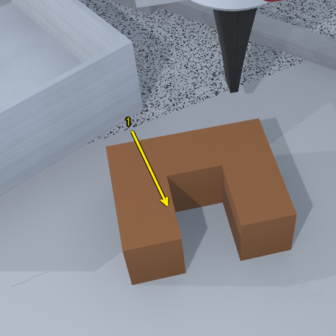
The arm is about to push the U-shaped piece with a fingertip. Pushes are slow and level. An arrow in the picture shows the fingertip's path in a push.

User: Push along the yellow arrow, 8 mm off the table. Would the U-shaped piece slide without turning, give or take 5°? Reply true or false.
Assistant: false
